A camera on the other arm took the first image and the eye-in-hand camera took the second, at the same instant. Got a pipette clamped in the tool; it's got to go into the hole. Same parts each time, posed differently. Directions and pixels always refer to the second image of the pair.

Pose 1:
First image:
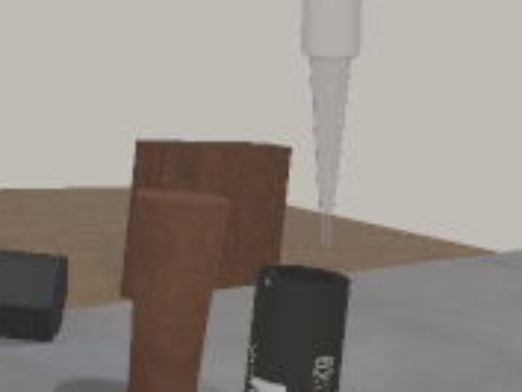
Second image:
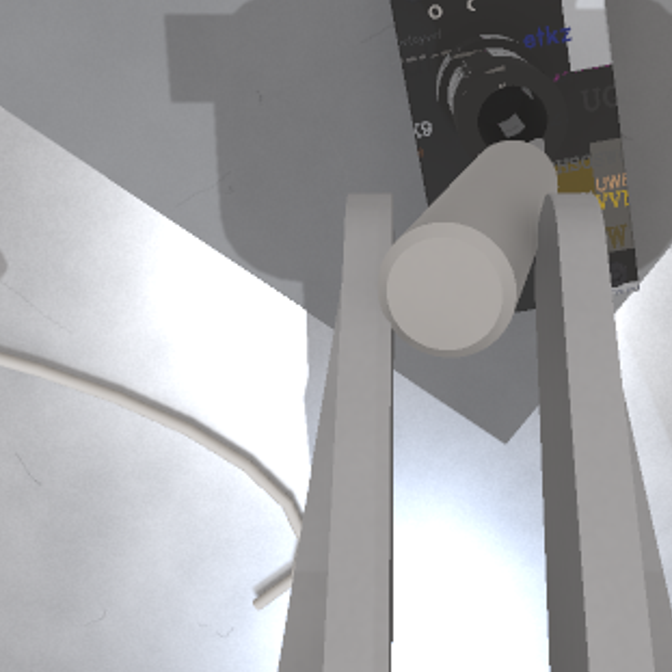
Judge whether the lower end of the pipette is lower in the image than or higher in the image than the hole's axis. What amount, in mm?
2.7 mm lower

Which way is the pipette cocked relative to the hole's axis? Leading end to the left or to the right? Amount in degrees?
12° right

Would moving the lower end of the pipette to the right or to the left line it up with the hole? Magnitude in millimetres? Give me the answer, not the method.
3.9 mm left
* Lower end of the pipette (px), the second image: (539, 142)
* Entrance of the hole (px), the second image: (512, 121)

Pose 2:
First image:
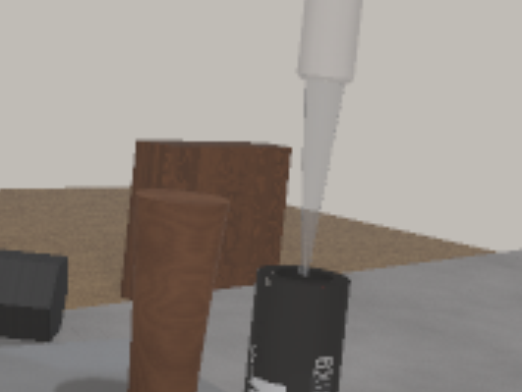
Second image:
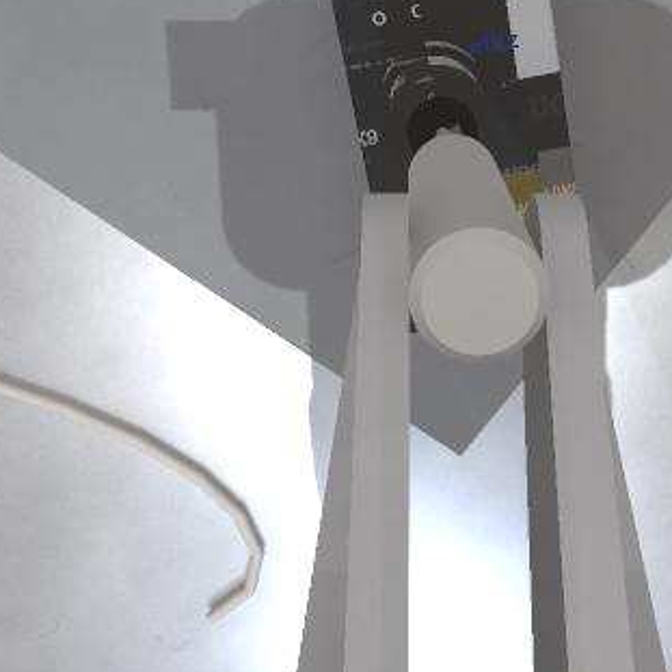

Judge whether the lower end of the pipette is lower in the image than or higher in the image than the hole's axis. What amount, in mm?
0.0 mm

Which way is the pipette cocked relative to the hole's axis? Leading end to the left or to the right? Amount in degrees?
0°

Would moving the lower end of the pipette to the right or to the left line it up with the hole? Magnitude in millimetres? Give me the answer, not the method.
0.0 mm
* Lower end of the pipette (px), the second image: (442, 132)
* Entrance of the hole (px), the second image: (442, 132)

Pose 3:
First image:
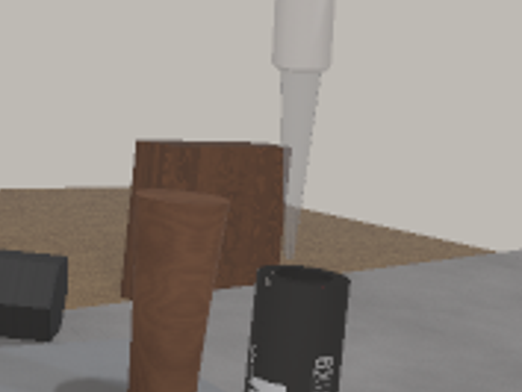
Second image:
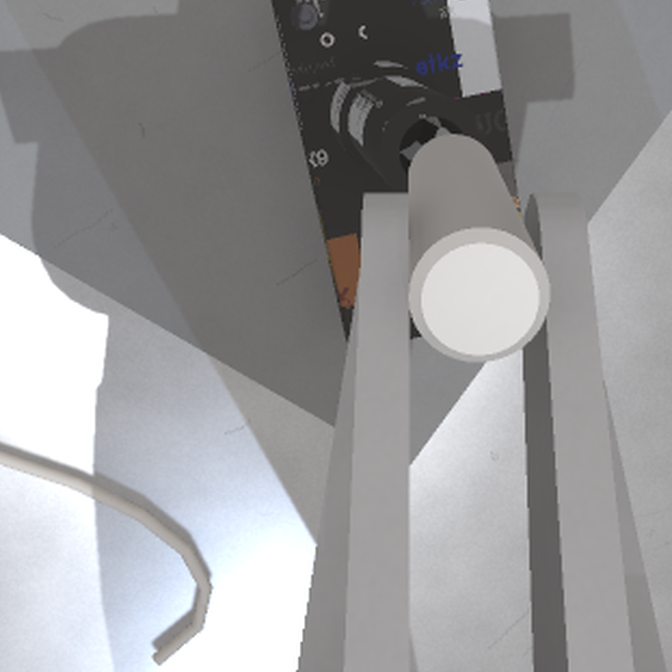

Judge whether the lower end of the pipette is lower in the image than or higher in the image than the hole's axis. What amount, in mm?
3.6 mm higher

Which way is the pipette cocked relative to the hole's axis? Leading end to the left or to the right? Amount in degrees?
11° right

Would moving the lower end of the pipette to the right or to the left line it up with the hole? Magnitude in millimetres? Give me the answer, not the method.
0.8 mm left
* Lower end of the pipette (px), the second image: (442, 132)
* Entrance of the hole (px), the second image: (433, 152)
